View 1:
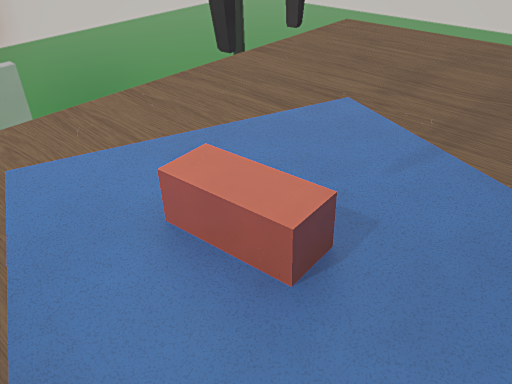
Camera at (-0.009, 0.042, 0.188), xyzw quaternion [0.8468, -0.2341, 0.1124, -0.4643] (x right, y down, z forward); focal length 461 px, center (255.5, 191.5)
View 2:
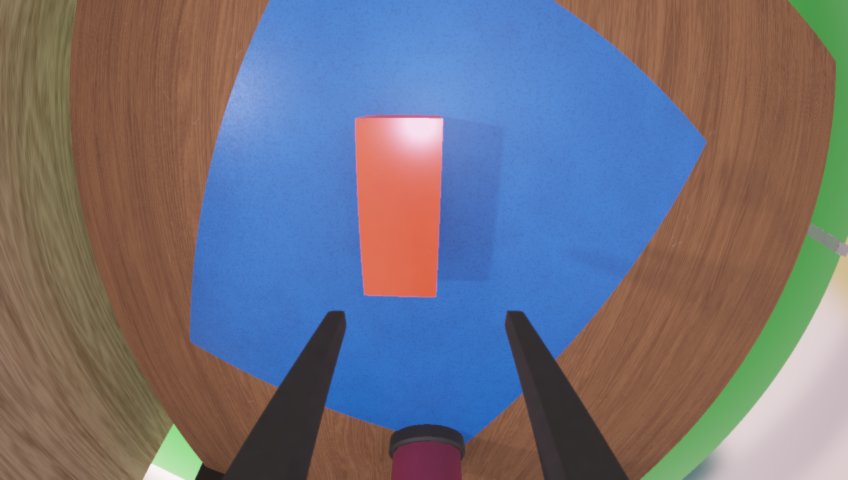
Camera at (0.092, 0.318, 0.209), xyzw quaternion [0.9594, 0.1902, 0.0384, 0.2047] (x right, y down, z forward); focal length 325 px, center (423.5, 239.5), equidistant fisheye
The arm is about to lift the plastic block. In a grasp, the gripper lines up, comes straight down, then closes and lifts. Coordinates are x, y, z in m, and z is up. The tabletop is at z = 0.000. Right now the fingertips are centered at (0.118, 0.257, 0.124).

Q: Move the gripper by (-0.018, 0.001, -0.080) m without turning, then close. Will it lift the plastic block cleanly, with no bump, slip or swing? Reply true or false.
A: false
